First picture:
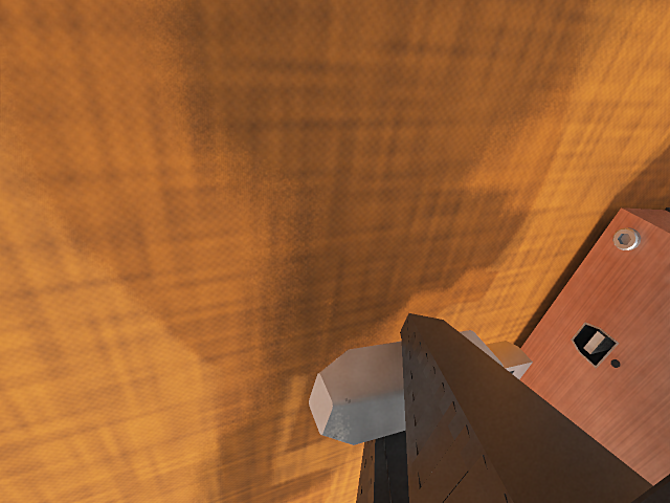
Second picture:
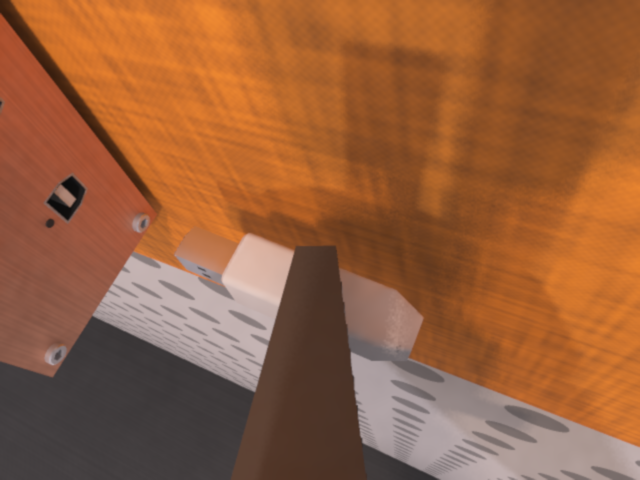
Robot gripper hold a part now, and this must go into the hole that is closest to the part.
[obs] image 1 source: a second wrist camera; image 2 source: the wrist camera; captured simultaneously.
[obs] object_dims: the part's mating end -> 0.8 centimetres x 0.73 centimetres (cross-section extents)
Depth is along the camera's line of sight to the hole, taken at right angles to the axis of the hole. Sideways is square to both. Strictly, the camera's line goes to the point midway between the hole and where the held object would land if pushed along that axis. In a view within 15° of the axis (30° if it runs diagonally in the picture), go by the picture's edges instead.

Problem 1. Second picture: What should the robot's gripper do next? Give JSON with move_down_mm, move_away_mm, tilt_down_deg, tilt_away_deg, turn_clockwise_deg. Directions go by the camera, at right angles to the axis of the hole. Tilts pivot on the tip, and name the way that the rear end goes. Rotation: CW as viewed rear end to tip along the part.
{"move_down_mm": 0.1, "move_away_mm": 0.0, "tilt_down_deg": 0, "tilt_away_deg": 0, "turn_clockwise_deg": 0}
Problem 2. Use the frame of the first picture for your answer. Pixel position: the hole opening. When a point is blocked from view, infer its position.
(592, 343)
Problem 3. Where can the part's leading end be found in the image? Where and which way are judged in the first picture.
(512, 360)
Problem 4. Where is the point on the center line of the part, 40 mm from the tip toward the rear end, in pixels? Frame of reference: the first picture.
(359, 395)
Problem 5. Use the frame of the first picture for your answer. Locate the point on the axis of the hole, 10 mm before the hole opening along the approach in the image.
(568, 348)
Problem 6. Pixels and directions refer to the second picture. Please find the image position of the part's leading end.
(188, 246)
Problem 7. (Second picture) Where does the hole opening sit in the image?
(68, 197)
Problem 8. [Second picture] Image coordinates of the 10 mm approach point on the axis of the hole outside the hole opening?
(105, 212)
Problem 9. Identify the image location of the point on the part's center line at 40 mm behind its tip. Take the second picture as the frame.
(374, 323)
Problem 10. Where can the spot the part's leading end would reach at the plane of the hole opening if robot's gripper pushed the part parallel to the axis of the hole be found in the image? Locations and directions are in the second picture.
(68, 196)
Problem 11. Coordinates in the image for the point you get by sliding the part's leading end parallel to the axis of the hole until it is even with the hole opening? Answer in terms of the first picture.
(591, 342)
